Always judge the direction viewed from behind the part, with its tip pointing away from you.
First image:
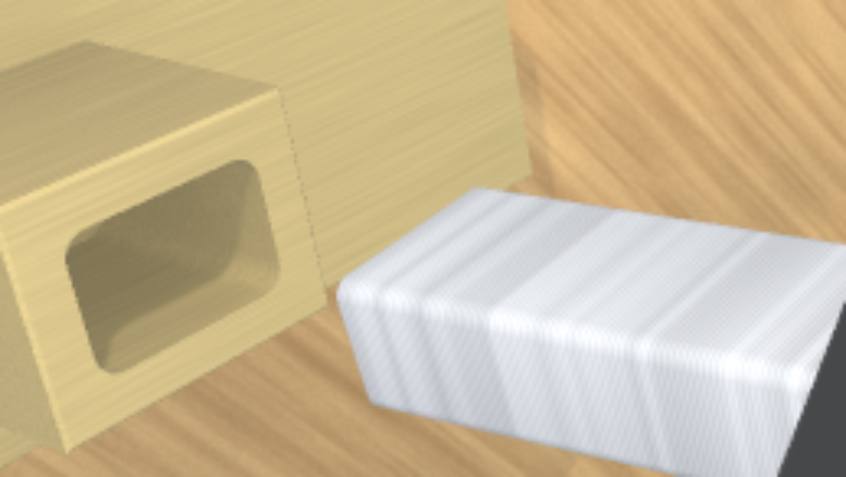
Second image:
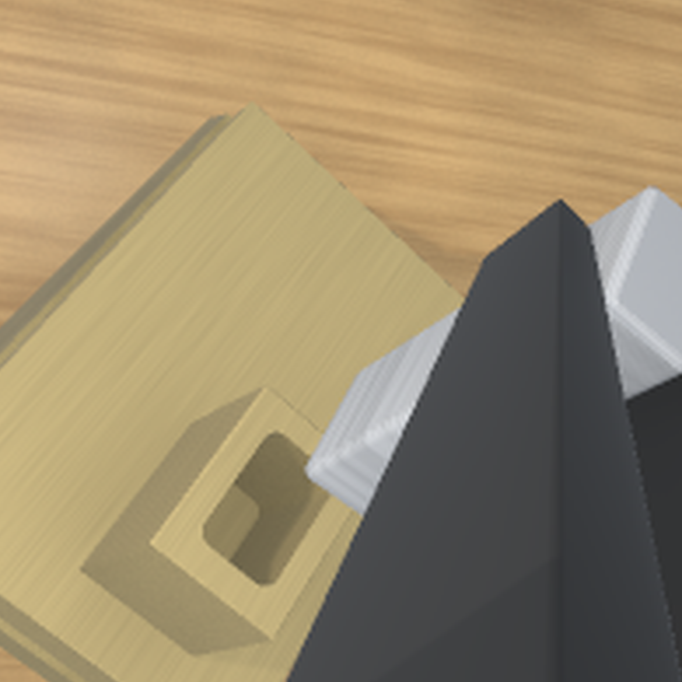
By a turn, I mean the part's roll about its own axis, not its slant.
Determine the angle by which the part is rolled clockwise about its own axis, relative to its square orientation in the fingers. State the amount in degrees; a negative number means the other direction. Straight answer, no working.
-3.2
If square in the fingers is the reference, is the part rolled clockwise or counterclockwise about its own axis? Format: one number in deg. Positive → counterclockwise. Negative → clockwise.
3.2
